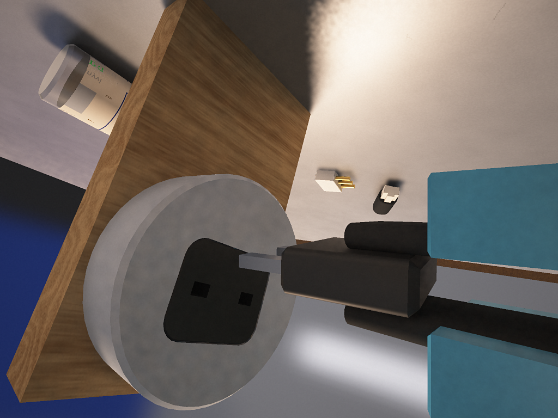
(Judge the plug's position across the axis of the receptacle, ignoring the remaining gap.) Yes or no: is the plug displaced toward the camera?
No

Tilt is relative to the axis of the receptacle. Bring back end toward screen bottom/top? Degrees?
Toward screen bottom, 3°

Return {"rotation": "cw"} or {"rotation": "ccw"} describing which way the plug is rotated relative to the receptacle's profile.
{"rotation": "ccw"}

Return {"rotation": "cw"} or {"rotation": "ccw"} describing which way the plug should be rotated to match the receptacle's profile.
{"rotation": "cw"}

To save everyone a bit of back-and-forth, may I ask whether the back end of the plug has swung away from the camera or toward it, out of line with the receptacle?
Away

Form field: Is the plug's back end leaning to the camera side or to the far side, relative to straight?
The back end leans 8° to the far side.

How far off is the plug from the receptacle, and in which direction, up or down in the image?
16.6 mm up

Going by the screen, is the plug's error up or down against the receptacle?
The error is up on the screen.
